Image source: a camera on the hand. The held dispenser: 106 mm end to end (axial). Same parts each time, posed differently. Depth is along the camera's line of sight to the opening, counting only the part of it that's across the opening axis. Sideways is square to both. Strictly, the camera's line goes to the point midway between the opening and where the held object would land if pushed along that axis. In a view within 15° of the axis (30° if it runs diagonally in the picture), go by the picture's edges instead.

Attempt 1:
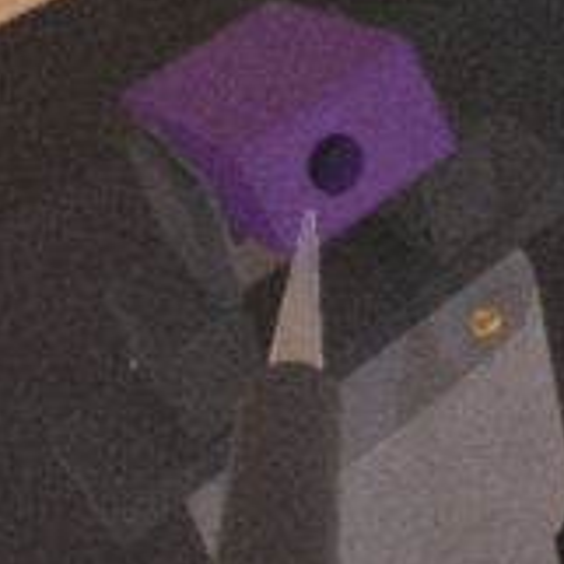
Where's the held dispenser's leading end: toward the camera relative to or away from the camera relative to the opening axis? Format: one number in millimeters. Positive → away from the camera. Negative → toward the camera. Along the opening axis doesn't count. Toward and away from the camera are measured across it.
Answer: -3.8

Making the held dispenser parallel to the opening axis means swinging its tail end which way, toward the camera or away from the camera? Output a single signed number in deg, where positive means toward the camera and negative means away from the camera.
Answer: -19

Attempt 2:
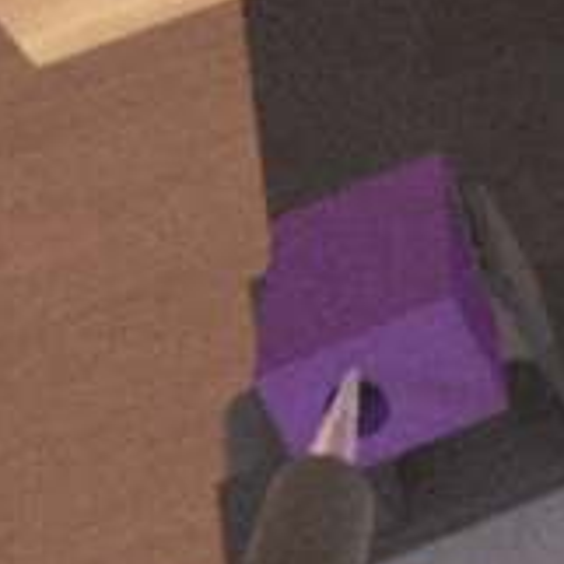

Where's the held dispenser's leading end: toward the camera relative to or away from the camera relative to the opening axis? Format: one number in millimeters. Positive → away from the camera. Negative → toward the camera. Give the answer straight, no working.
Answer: -5.2

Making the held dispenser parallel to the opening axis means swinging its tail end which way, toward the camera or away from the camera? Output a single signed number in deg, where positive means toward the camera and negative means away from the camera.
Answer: -15

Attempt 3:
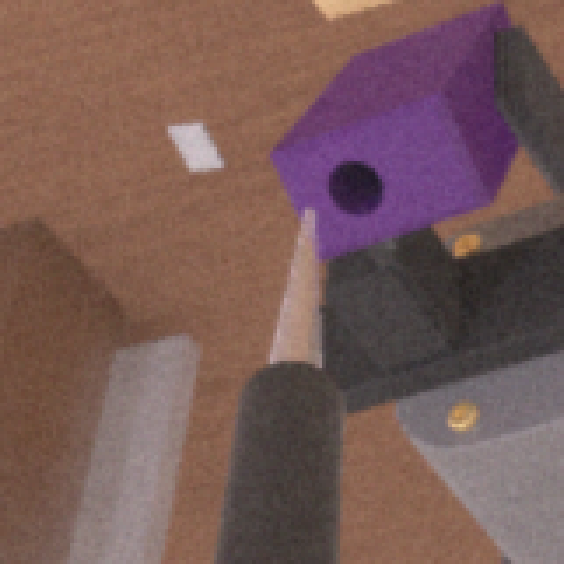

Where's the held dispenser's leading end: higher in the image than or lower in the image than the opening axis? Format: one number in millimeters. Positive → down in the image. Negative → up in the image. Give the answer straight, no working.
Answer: -8.1

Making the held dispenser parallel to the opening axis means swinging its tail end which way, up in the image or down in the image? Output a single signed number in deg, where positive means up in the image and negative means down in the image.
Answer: 0
